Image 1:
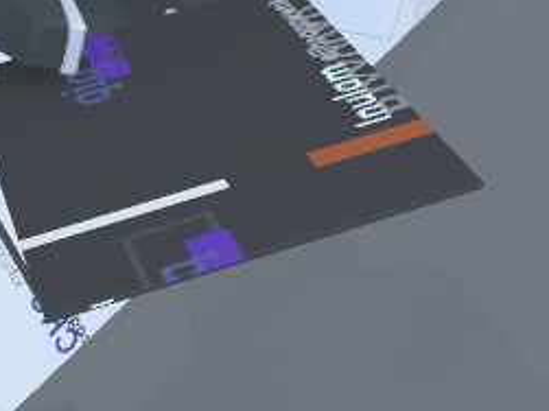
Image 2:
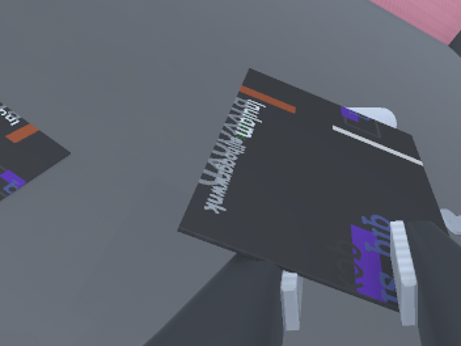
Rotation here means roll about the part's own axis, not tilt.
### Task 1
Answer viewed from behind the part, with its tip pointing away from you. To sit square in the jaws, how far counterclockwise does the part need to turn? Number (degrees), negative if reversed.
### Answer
27
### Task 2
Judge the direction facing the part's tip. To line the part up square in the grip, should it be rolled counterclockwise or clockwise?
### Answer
Clockwise
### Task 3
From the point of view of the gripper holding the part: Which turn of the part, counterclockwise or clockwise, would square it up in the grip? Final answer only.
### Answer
Counterclockwise
